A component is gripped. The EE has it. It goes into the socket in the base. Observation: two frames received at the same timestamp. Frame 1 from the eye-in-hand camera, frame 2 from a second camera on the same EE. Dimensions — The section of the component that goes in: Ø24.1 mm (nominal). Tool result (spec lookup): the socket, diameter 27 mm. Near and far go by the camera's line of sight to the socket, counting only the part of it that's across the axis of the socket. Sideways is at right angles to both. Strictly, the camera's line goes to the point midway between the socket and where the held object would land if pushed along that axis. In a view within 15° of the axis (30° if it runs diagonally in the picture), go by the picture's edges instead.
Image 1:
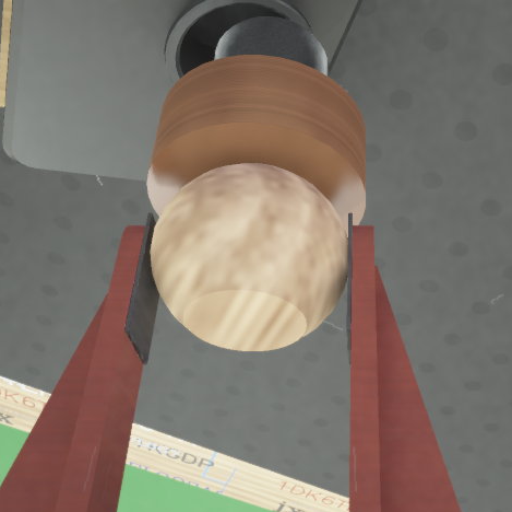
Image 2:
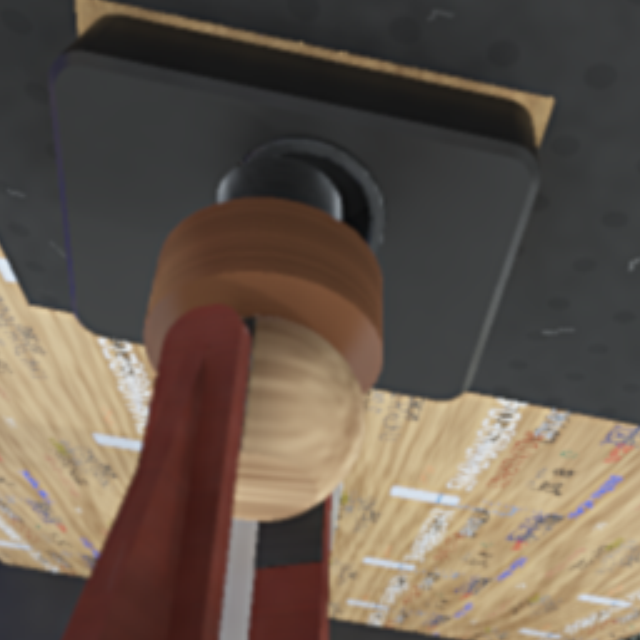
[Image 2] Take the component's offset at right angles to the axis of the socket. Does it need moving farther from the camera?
Yes.
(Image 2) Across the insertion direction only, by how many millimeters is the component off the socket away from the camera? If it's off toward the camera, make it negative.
-4 mm
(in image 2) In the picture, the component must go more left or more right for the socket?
More right
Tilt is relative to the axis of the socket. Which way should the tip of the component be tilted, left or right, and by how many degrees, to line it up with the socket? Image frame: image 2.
Right, 8 degrees
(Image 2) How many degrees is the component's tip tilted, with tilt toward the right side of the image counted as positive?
-8°
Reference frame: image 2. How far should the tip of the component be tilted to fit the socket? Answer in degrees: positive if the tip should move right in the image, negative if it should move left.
+8°
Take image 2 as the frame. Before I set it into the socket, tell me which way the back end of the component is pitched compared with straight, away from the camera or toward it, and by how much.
Away from the camera by 10°
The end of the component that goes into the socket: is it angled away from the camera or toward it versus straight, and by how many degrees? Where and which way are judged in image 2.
Toward the camera, 10°
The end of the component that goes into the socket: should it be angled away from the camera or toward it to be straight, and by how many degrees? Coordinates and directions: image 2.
Away from the camera, 10°
